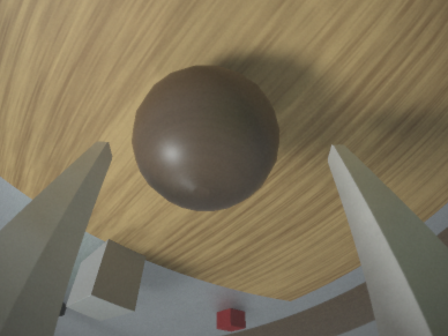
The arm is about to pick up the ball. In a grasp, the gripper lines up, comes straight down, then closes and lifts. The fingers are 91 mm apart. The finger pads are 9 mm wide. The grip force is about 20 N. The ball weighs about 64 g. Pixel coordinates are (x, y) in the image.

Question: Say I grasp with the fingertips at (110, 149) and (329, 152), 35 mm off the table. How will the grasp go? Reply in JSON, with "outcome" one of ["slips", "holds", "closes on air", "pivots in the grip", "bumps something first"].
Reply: {"outcome": "holds"}
